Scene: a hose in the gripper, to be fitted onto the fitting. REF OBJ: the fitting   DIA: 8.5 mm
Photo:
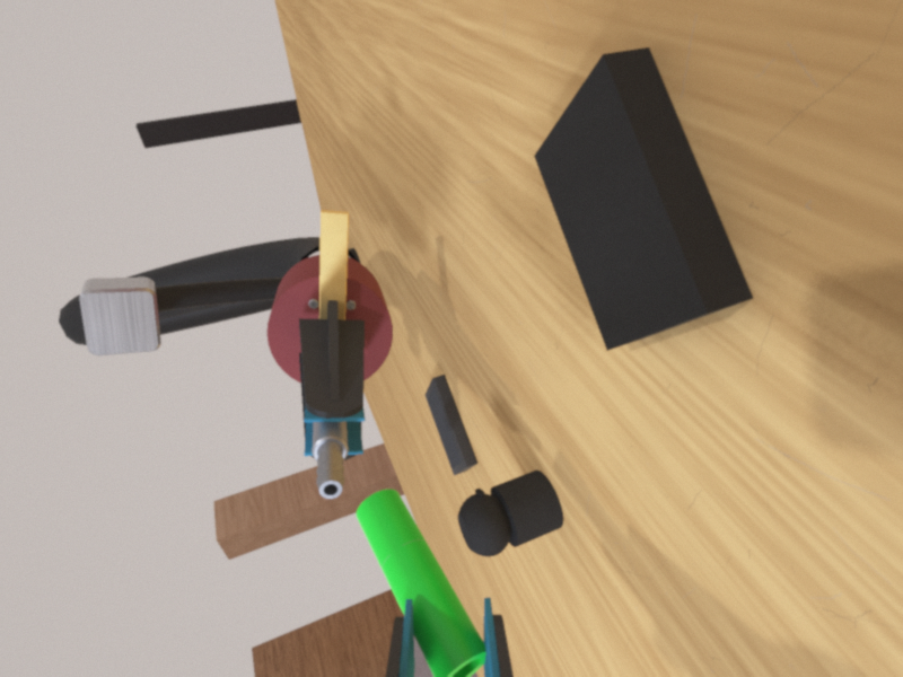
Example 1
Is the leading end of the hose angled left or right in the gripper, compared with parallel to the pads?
Left
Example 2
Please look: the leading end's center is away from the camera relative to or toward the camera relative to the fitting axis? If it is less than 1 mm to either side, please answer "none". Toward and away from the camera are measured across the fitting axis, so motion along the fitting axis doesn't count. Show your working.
Leading end at (377, 504), fitting at (330, 489)
Gap along the axis ≈ 7.0 mm
Pushed straight on, it lands at (375, 489)
Its miss has a component of 5.4 px away from the camera
Scale that way ≈ 2.65 px/mm
Offset = 5.4 / 2.65 = 2.0 mm
Answer: Away
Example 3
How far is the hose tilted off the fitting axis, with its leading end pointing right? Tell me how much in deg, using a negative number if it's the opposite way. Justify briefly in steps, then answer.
Leading end at (377, 504)
50 mm back along its center line: (465, 670)
If it were straight, that would be at (398, 663)
The difference has a component of 71.7 px right
At about 4.51 px/mm, that's 71.7 / 4.51 = 15.9 mm
Its tail end leans asin(15.9 / 50) = 19° that way, so its leading end points left
Answer: -19
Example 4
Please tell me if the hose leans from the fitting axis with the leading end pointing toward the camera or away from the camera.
Toward
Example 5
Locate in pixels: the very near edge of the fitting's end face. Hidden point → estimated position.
(329, 480)
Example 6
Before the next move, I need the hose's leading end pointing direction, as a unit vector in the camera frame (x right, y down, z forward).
[-0.50, -0.58, 0.64]
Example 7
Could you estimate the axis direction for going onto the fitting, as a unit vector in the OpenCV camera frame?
[-0.22, -0.39, 0.89]
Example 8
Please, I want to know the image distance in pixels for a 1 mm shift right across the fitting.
3.4
